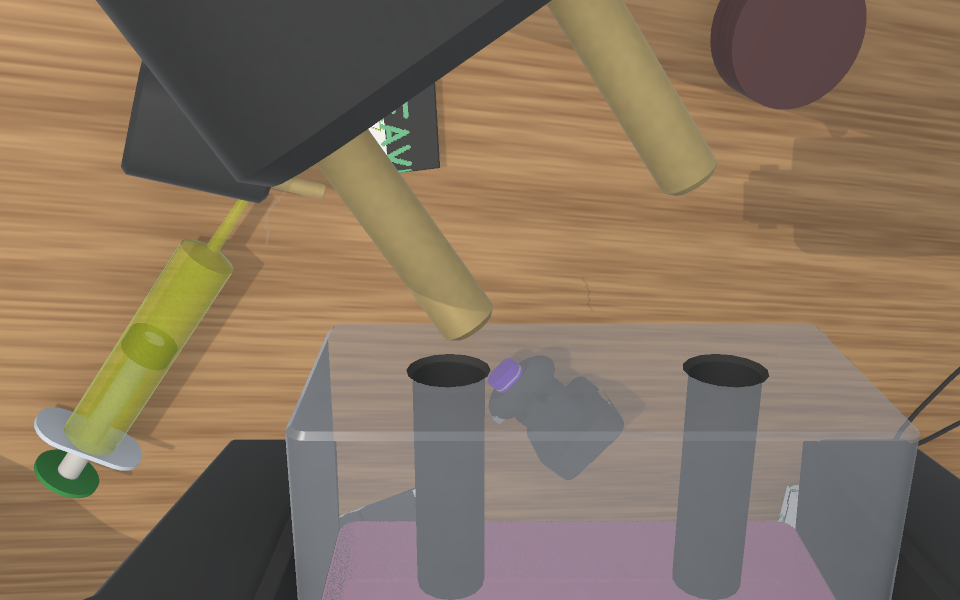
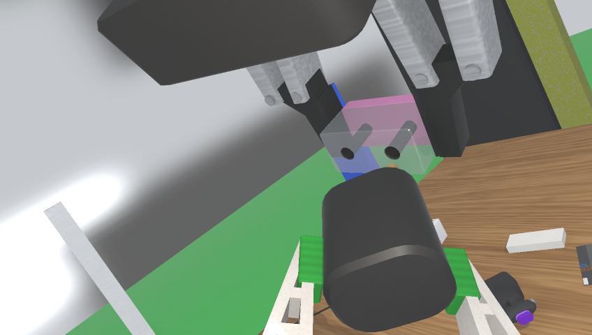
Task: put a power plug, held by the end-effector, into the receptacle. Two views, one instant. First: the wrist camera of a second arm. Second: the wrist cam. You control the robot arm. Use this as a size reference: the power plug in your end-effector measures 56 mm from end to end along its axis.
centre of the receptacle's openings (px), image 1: [587, 369]
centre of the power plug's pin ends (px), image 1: [580, 255]
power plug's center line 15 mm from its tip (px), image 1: [464, 80]
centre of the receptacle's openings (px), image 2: [368, 153]
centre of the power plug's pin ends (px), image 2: [366, 177]
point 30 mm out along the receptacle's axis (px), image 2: [328, 208]
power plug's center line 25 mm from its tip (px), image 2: [375, 219]
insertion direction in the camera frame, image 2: [0.54, -0.62, 0.57]
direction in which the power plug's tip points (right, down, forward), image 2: [0.05, -0.50, 0.86]
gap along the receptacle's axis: 6.4 mm
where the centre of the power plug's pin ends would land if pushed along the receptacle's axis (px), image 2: [374, 166]
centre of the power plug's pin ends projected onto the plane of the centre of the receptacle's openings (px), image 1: [577, 337]
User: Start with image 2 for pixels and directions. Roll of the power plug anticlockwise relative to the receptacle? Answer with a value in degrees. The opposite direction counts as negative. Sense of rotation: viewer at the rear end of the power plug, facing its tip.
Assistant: 3.6
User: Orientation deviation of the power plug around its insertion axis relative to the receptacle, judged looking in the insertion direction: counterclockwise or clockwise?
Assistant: counterclockwise
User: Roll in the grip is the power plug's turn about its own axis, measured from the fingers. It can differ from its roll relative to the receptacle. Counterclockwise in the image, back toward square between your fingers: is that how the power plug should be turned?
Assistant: No
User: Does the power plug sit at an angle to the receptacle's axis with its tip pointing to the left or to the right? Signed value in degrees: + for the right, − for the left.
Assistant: -21.7
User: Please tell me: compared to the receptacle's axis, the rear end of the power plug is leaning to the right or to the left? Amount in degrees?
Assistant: right, 21.7°
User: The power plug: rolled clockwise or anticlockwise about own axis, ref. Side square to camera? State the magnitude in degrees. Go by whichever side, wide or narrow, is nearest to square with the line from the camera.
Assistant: anticlockwise, 13.1°
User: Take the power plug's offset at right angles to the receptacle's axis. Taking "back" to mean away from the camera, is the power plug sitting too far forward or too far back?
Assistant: too far back
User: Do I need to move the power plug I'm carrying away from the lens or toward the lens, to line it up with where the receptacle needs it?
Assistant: I need to move it toward the lens.
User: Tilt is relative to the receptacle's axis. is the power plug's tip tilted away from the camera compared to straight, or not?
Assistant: yes
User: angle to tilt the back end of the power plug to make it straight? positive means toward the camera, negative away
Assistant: -26.6°
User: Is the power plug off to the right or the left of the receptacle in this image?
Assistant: The right
